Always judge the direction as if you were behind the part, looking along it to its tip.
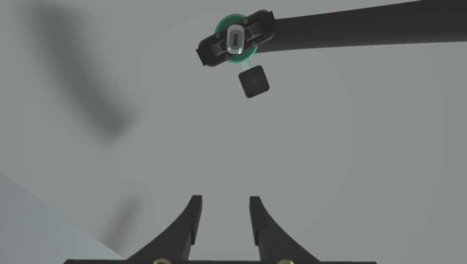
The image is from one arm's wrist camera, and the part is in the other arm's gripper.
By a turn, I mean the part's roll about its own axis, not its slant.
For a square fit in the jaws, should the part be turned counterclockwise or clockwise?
clockwise
